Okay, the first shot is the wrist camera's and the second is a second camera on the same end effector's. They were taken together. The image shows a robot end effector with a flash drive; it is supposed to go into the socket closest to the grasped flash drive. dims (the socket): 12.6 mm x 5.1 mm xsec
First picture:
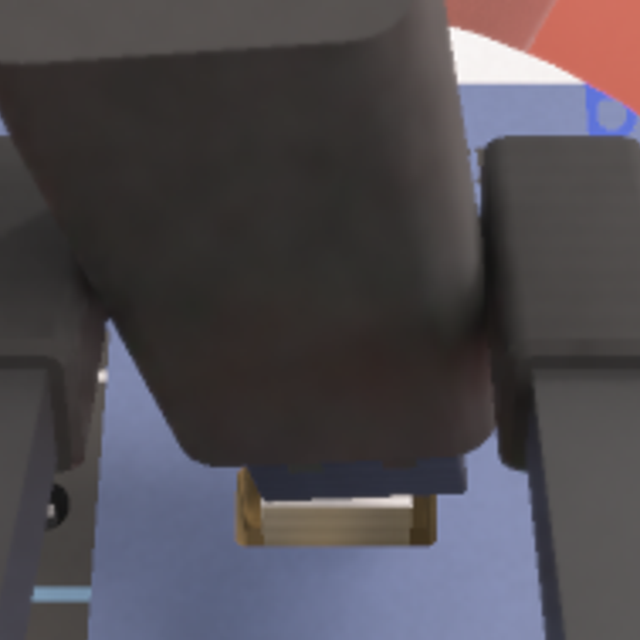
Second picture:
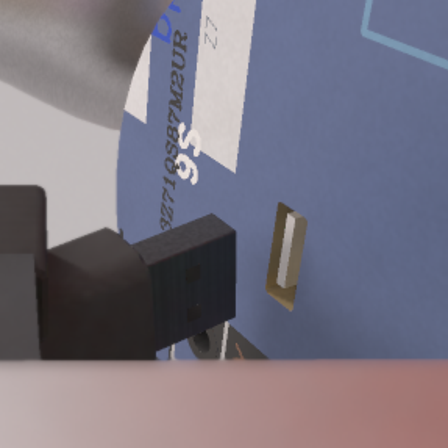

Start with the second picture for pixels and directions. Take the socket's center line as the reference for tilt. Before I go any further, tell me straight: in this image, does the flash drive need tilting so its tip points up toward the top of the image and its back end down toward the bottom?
No

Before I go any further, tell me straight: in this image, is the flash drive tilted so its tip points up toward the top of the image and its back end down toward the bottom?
Yes

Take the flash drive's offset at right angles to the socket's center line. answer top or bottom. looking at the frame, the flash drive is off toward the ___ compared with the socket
top

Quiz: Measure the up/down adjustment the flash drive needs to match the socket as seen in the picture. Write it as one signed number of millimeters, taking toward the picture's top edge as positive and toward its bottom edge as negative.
-1.0 mm

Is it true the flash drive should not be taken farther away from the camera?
No

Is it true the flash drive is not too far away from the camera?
Yes

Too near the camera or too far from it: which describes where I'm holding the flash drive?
Too near the camera.

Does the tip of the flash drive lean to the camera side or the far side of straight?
It leans to the camera side, by 5.0°.

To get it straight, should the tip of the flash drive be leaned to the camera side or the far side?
Lean it 5.0° to the far side.
